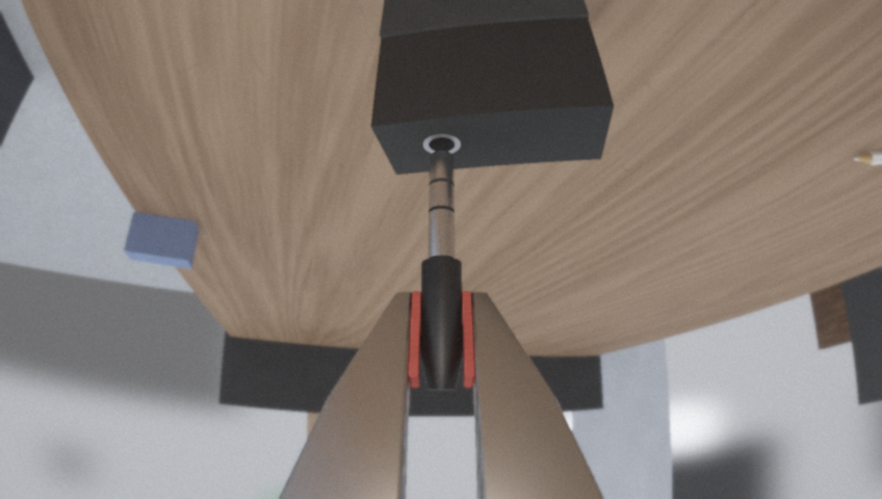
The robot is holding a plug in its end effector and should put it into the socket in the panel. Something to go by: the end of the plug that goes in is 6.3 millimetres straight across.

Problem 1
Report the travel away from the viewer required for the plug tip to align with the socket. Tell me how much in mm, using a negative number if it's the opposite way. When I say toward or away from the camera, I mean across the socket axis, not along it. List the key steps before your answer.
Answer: Leading end at (441, 154), socket at (441, 144)
Gap along the axis ≈ 1.6 mm
Pushed straight in, it lands at (441, 149)
Its miss has a component of 4.5 px away from the viewer
Scale that way ≈ 2.14 px/mm
Offset = 4.5 / 2.14 = 2.1 mm
Final answer: -2.1
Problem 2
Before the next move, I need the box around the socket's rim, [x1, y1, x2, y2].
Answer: [428, 137, 455, 151]
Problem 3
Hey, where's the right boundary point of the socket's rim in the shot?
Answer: (455, 144)
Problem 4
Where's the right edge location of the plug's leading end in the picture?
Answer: (450, 154)
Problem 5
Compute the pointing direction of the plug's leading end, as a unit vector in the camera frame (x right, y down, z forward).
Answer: [0.00, -0.93, 0.36]
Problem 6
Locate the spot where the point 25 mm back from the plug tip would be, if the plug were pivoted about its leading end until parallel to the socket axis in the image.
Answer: (441, 243)
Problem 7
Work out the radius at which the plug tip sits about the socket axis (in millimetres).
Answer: 2.1
